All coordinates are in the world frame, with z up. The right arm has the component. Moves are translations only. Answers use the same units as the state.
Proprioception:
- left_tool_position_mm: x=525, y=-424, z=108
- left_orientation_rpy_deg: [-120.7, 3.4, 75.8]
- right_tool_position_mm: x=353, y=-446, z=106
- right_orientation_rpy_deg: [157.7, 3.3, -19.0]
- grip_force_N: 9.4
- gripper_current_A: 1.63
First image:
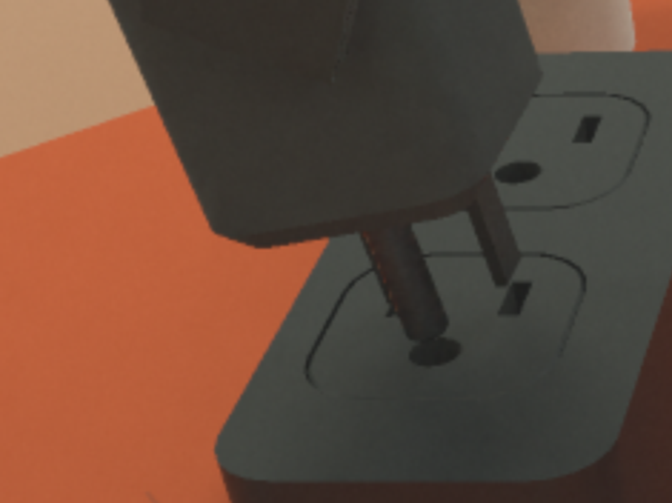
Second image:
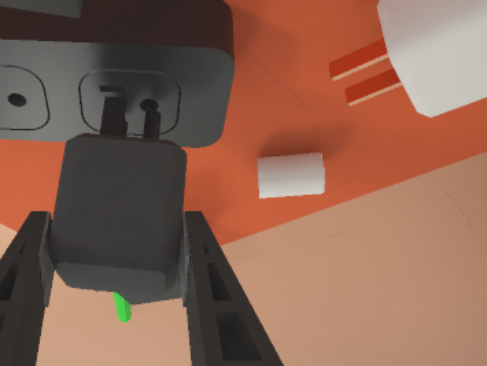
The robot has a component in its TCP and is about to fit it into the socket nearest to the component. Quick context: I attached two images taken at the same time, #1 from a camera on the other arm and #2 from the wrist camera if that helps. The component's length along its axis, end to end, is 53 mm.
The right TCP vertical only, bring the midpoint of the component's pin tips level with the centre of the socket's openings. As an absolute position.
x=353, y=-446, z=103
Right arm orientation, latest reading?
[157.7, 3.3, -19.0]
